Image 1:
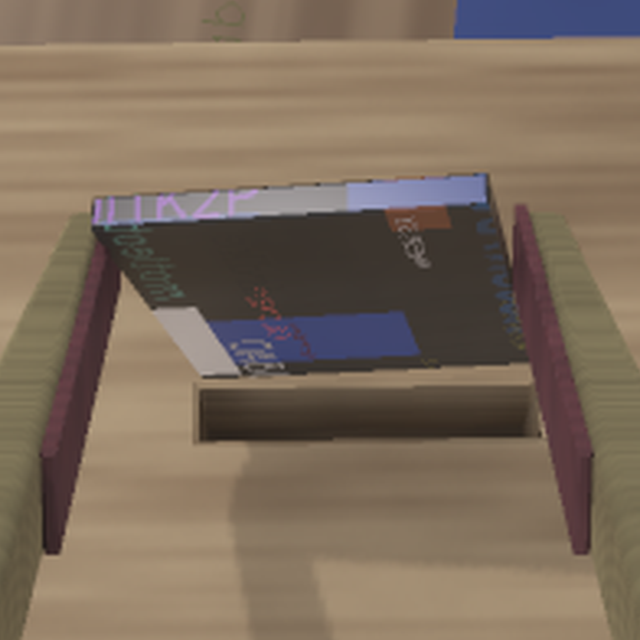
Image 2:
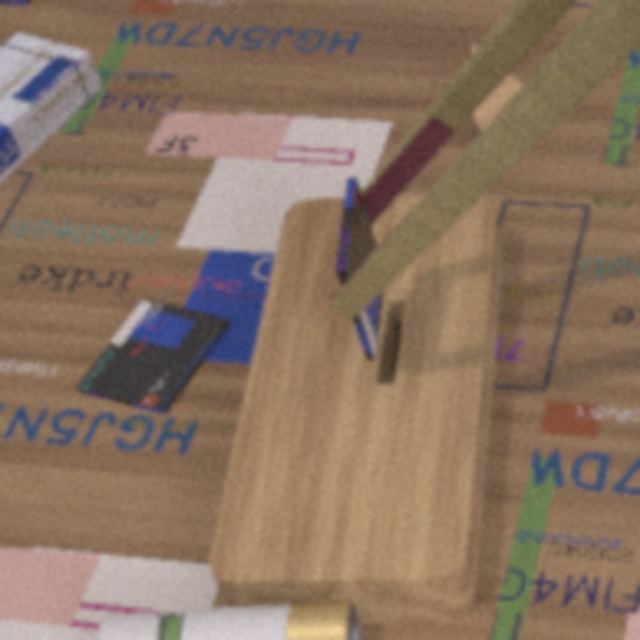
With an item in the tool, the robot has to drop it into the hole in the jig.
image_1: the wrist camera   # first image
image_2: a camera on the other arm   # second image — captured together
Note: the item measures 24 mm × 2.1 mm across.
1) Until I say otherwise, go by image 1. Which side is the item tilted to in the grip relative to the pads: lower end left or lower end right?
right

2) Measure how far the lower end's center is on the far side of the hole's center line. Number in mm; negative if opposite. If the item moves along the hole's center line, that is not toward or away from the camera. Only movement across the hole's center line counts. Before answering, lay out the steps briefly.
Image 1: lower end at (365, 358), hole at (369, 411)
Image 2: lower end at (376, 316), hole at (390, 340)
Let g be the gap along the axis, d the offset away from image 1's camera, and s the offset to the right in image 1
s ≈ -0.6 mm
In image 1 it looks 3.7 mm out along the axis: 0.26 g + 0.97 d + 0.01 s = 3.7
In image 2 it looks 5.8 mm out along the axis: 0.72 g + 0.25 d + 0.64 s = 5.8
Solving: g = 8.0 mm, d = 1.7 mm
=> 1.7

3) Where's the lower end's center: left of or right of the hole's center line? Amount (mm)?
left, 0.6 mm
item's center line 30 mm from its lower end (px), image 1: (292, 212)
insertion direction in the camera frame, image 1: [0.00, 0.47, 0.88]
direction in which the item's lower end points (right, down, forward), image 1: [0.17, 0.47, 0.87]
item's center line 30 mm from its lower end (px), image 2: (348, 228)
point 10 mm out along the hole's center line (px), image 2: (383, 308)
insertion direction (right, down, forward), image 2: [0.05, 0.60, 0.80]
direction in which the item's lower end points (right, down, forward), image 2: [0.06, 0.45, 0.89]
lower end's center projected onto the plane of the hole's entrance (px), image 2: (382, 342)
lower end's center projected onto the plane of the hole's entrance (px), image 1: (363, 388)
